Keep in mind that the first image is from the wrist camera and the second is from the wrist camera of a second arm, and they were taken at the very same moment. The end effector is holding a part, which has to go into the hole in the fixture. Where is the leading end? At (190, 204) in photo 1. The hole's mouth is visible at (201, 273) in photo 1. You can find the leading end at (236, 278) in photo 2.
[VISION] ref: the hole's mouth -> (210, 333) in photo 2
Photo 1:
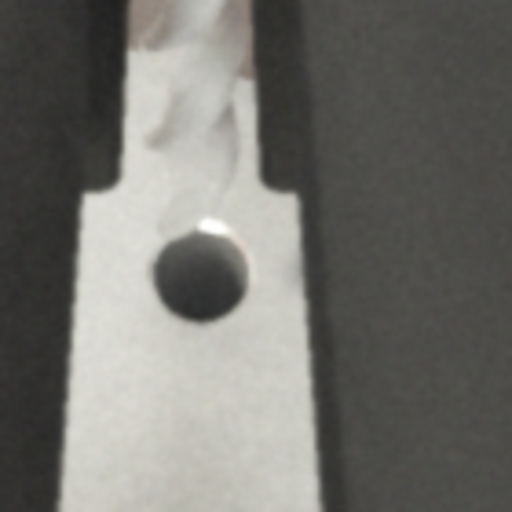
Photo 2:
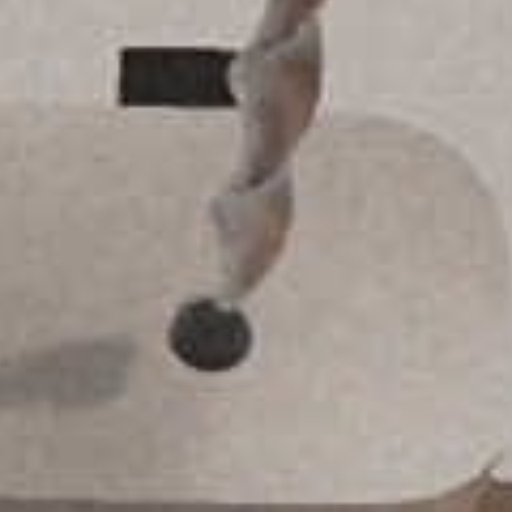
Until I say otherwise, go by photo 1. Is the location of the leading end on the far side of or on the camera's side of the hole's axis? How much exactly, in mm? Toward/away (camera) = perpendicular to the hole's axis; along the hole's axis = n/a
1.1 mm to the far side
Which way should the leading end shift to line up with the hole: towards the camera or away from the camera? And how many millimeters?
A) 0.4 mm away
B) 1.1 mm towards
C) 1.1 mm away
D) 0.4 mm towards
B
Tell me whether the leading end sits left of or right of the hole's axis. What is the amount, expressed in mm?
0.7 mm left
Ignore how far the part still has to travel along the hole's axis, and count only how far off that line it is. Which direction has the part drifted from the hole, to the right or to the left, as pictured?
It has drifted to the left.
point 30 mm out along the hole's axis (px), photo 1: (203, 81)
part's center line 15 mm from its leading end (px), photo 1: (190, 106)
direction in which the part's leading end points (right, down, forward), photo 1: [0.00, 0.53, 0.85]
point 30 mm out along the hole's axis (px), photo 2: (256, 72)
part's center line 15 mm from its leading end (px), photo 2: (261, 147)
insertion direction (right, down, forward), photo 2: [-0.09, 0.60, 0.79]
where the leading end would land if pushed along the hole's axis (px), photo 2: (224, 344)
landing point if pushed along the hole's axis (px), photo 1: (190, 255)
